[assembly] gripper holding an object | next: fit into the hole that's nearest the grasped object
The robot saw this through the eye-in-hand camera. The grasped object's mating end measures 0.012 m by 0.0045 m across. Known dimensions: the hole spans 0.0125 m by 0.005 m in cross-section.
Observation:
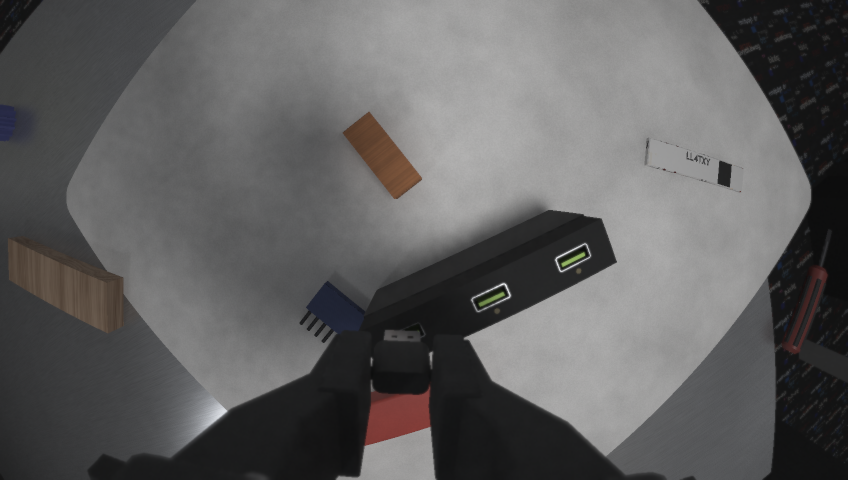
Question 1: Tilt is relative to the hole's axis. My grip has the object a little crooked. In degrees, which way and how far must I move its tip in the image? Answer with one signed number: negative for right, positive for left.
-2.6°
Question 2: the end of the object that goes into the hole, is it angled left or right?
left
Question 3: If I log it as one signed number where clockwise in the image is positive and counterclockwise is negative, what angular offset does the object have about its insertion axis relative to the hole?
28.0°
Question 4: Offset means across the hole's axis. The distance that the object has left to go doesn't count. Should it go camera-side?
No.
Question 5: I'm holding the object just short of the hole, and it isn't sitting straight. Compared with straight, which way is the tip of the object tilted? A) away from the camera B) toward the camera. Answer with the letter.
B
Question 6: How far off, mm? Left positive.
1.2 mm
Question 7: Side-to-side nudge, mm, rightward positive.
1.2 mm
